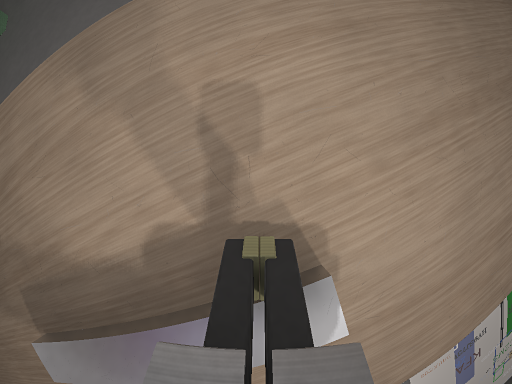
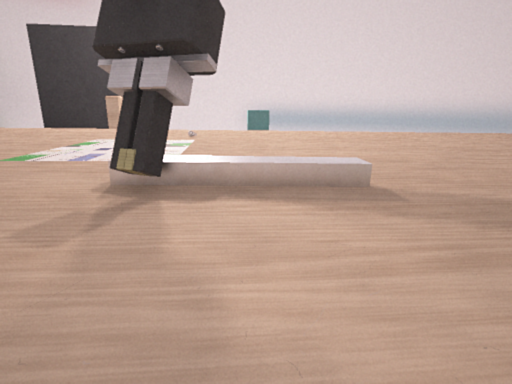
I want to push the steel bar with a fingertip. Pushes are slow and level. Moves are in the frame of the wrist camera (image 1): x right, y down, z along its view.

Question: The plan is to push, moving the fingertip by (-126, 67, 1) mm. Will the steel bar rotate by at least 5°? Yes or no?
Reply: No
